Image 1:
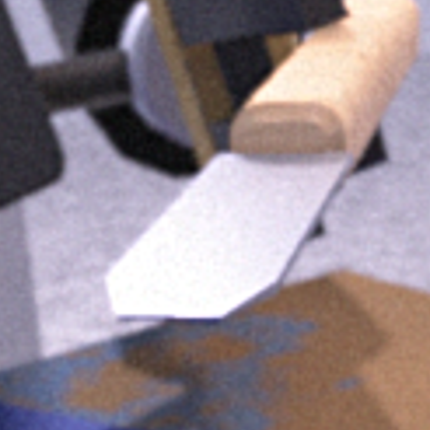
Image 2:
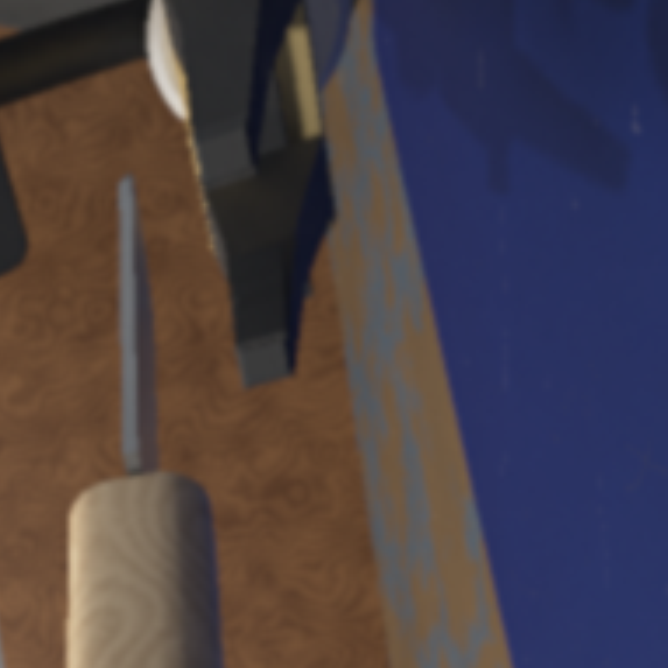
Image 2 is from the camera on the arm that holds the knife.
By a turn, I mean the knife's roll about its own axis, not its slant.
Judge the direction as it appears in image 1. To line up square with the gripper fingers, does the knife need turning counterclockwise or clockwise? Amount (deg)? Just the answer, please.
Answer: Counterclockwise, 16°
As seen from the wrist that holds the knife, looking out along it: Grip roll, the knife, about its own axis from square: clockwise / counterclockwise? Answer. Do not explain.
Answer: Counterclockwise
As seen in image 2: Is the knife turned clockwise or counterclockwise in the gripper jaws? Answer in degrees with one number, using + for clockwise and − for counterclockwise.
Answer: -16
